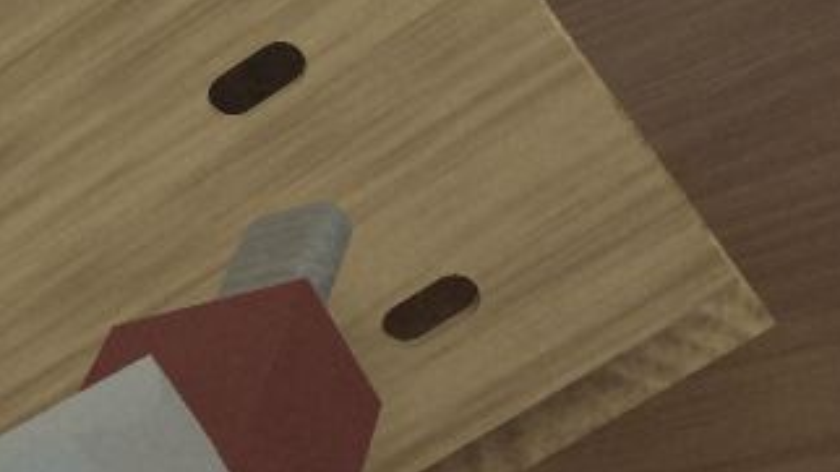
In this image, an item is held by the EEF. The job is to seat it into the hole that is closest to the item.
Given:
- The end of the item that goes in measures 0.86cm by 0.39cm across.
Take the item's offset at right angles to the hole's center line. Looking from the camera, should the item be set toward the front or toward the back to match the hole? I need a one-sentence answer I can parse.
It should be set toward the front.
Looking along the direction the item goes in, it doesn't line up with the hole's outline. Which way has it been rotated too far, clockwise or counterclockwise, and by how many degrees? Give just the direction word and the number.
clockwise 8
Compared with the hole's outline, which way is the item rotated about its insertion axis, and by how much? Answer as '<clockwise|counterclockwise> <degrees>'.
clockwise 8
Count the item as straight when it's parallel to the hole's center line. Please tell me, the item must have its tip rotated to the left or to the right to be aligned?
To the left.
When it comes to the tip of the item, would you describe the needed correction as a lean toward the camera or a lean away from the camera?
Away
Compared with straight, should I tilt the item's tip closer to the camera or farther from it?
Farther from the camera.
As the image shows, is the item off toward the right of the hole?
Yes
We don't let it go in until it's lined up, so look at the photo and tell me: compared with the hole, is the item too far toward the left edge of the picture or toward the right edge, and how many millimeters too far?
Toward the right edge, 1.6 mm
